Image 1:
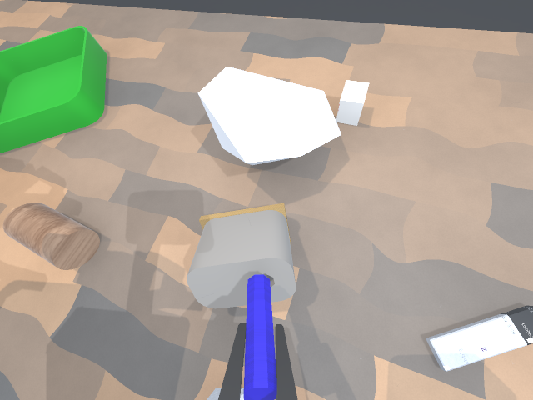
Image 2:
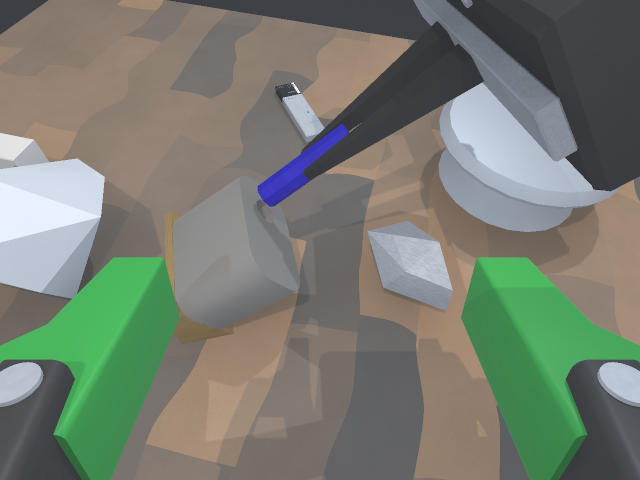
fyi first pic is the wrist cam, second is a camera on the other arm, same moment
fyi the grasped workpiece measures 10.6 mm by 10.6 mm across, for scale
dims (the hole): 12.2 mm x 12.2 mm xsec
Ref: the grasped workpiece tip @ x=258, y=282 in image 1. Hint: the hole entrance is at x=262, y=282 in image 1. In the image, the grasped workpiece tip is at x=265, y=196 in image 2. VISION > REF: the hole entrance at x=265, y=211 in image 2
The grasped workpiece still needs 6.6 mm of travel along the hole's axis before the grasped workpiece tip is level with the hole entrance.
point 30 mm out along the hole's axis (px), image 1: x=261, y=341
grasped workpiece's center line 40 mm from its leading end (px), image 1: x=260, y=378
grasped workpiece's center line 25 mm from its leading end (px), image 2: x=311, y=163
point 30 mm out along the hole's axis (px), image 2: x=319, y=178
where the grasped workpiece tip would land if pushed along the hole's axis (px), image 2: x=254, y=203
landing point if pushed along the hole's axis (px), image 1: x=259, y=271
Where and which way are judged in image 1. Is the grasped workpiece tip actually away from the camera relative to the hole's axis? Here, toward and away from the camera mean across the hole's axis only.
no
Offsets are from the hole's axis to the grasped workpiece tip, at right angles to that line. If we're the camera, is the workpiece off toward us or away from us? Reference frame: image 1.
toward us
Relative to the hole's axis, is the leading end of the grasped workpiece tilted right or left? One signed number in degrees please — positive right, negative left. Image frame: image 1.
-2
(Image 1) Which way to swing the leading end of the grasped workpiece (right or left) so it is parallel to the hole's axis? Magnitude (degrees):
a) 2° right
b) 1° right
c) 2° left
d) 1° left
a
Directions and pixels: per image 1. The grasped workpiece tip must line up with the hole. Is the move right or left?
right
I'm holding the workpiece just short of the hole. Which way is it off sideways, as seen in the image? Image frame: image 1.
Left.
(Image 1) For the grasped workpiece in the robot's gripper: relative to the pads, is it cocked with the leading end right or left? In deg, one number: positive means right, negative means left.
-3
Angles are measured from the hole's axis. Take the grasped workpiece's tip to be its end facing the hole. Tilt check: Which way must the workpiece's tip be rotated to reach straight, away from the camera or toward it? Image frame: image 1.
The tip must be rotated 2° toward the camera.
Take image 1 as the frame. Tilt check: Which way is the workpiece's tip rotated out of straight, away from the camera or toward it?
The tip is rotated 2° away from the camera.
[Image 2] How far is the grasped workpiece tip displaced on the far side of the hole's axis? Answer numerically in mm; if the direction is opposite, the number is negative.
-6.0
